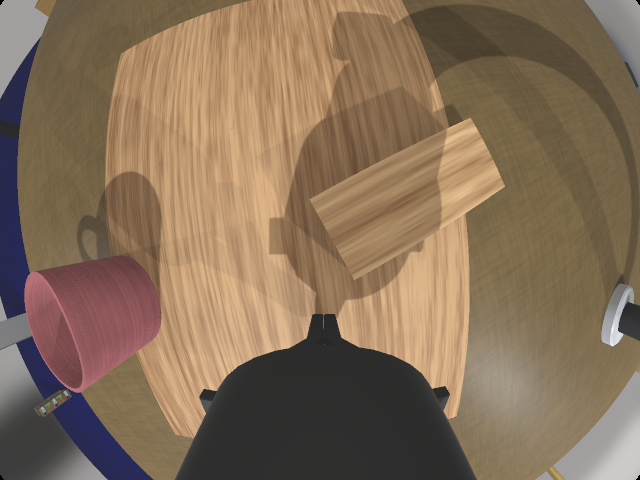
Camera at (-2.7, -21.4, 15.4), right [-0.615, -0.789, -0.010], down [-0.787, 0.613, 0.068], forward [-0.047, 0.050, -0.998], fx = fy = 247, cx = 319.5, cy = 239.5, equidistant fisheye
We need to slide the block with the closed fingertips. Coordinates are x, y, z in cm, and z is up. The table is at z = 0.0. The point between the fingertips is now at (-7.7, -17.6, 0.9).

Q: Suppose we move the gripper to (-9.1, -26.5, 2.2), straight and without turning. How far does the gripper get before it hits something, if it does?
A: All the way

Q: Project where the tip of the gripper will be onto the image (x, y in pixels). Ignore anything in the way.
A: (455, 256)

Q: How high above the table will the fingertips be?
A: 2.2 cm
